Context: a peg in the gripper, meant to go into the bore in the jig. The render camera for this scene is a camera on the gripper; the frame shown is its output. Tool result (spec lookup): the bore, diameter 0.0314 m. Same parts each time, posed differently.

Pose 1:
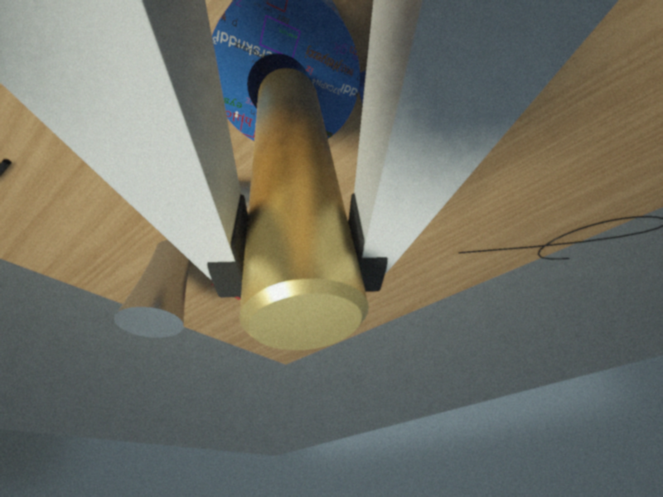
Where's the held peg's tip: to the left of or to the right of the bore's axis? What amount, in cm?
0.41 cm right
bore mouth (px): (280, 89)

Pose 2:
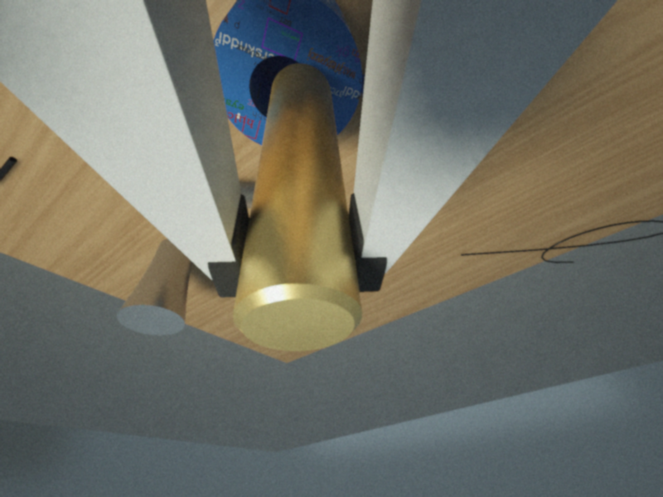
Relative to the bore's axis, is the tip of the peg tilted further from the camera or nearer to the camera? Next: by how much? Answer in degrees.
1 degree nearer
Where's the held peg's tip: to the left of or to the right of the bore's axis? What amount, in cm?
0.96 cm right
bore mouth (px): (281, 92)

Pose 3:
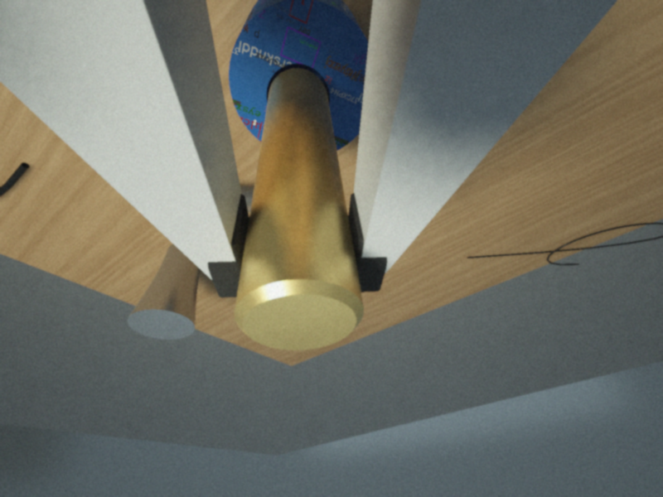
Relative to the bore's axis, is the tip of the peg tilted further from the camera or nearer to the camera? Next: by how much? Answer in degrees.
0 degrees
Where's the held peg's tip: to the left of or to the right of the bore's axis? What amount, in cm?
0.00 cm
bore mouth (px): (298, 99)

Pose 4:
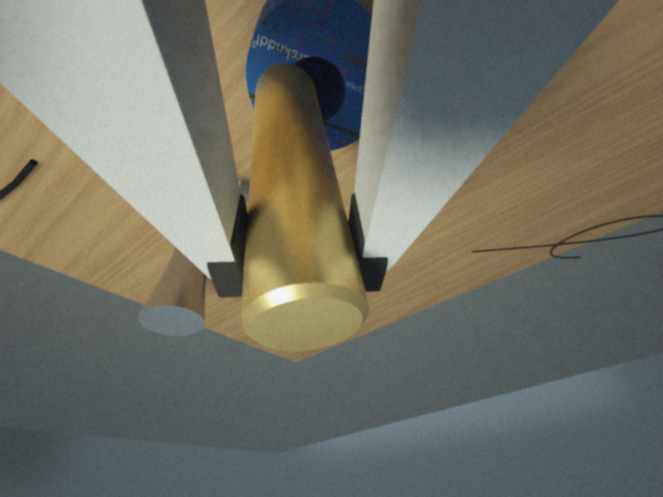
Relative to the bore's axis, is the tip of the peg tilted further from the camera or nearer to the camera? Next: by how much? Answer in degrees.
1 degree nearer
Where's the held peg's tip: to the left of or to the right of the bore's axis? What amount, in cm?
1.39 cm left
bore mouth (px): (314, 92)

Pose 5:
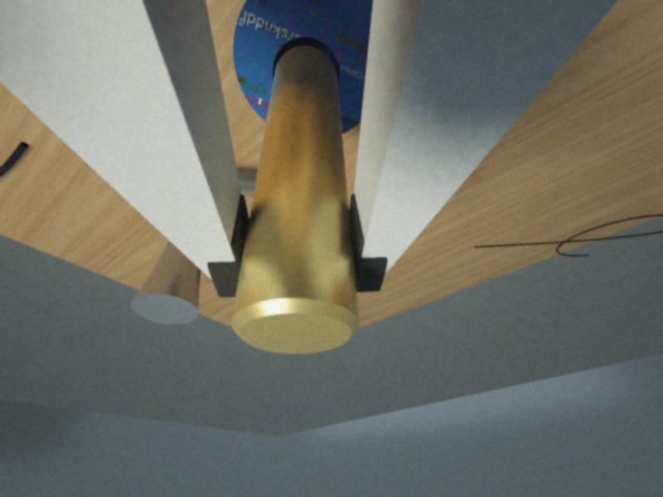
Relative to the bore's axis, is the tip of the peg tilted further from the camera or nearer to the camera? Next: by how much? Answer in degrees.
3 degrees nearer
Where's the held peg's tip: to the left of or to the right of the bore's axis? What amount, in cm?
0.01 cm left
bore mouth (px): (306, 76)

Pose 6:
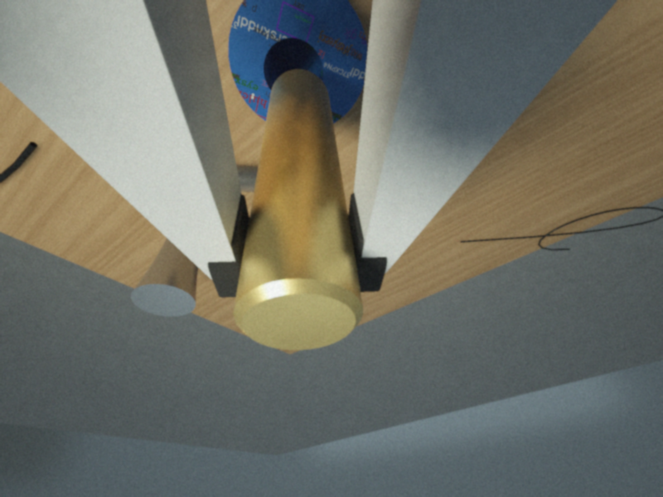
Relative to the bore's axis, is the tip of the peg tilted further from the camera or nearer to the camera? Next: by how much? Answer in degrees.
0 degrees
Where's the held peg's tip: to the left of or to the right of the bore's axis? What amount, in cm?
0.32 cm right
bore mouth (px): (293, 72)
